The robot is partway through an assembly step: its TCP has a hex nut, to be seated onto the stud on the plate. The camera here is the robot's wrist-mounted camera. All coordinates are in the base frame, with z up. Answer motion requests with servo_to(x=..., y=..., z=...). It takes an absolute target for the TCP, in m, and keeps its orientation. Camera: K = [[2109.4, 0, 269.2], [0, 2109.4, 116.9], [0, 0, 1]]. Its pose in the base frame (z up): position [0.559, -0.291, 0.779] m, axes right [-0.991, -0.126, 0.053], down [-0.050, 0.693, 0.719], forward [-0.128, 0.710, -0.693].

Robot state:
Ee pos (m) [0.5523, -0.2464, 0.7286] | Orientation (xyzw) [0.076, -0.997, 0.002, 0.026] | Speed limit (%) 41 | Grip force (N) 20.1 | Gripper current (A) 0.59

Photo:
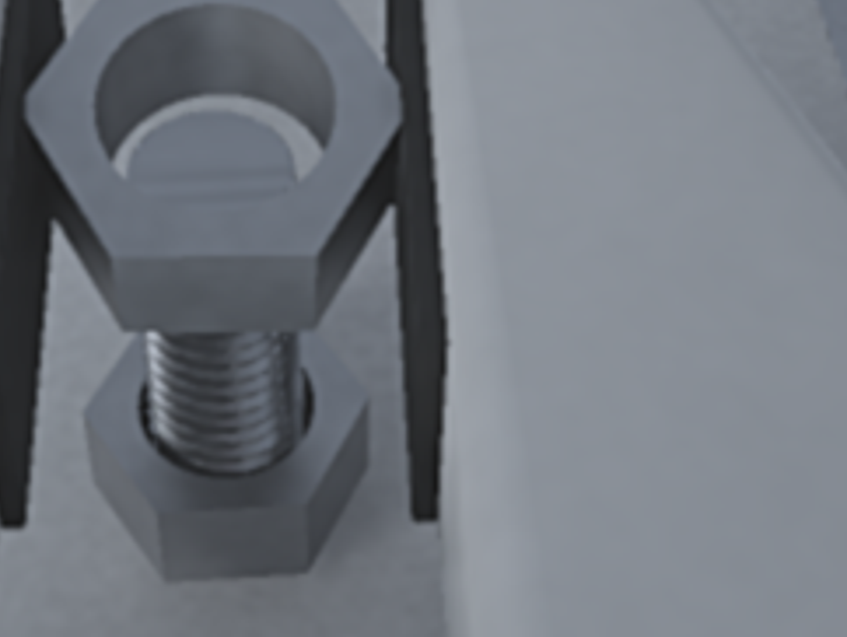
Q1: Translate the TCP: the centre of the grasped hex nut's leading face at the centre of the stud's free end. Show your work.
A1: Now at [0.5523, -0.2464, 0.7286]
Move by [-0.0005, 0.0052, -0.0058]
x: 0.5523 - 0.0005 = 0.5518
y: -0.2464 + 0.0052 = -0.2412
z: 0.7286 - 0.0058 = 0.7228
So: servo_to(x=0.5518, y=-0.2412, z=0.7228)
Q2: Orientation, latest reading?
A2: [0.076, -0.997, 0.002, 0.026]
